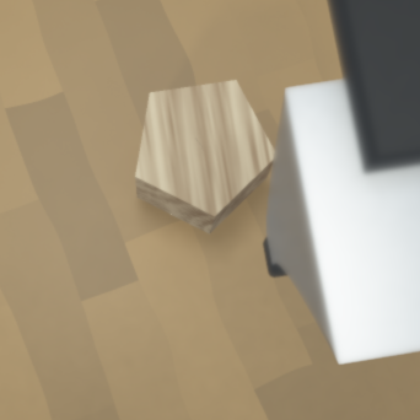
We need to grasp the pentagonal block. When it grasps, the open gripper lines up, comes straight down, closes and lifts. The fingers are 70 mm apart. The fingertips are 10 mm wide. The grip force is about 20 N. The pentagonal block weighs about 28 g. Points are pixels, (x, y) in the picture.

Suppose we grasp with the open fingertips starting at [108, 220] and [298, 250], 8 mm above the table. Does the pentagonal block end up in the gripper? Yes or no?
No
